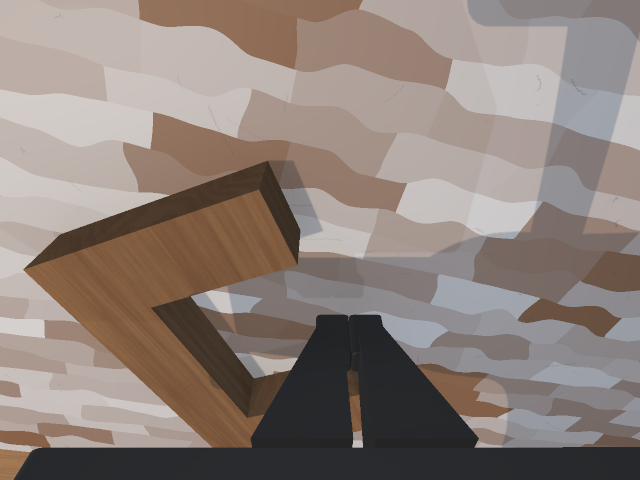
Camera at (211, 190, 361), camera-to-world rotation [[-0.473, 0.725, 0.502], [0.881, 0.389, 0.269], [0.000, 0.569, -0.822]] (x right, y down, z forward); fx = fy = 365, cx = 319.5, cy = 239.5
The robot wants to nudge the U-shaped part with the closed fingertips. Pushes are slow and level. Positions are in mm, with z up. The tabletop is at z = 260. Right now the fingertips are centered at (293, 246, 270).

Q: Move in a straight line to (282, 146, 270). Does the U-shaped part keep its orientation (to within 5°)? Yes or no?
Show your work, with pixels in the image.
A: The push goes from (348, 323) to (51, 177).
In the image, it goes mostly left.
The center of mass is at (221, 347).
The push's line passes above the center of mass.
Pushing left, above the center of mass, turns it counterclockwise.
Answer: No

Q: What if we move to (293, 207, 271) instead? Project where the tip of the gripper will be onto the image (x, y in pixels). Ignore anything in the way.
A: (246, 285)

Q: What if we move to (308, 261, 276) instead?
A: (365, 370)
